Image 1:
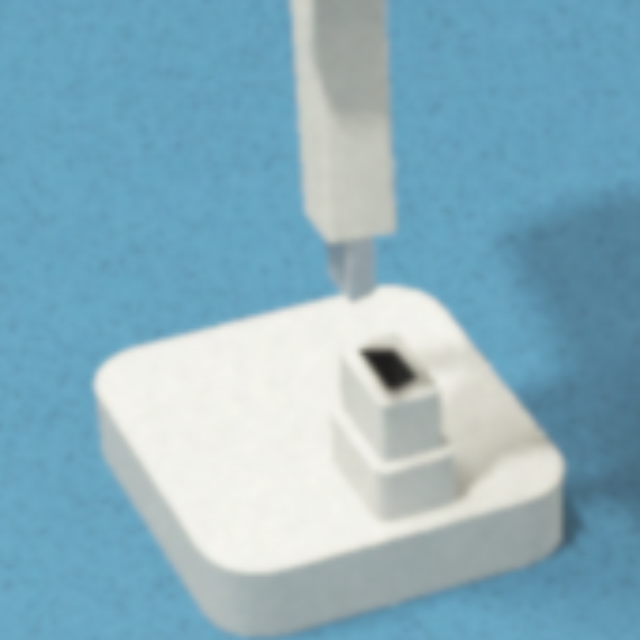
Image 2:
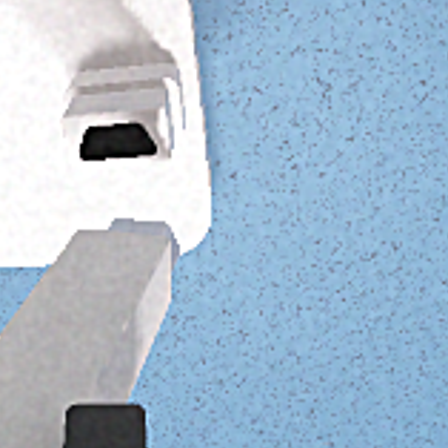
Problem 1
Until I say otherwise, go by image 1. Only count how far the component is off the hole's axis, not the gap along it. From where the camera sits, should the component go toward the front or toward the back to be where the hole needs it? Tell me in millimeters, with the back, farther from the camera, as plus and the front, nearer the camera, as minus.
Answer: +9.0 mm
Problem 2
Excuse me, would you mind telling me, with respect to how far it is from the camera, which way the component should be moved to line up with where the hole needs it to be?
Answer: Farther from the camera
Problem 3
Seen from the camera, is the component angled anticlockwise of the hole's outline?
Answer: No
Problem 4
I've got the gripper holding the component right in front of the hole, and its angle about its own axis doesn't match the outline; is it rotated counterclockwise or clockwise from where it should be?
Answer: It's rotated 6.2° clockwise from where it should be.
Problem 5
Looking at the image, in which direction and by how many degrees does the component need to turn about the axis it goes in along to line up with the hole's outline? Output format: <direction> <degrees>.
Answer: counterclockwise 6.2
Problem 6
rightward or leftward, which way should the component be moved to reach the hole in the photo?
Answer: rightward
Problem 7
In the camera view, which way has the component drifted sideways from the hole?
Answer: To the left
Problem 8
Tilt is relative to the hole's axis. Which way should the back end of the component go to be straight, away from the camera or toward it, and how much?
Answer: Toward the camera, 9.3 degrees.
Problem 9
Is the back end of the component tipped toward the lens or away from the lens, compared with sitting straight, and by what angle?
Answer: Away from the lens, 9.3°
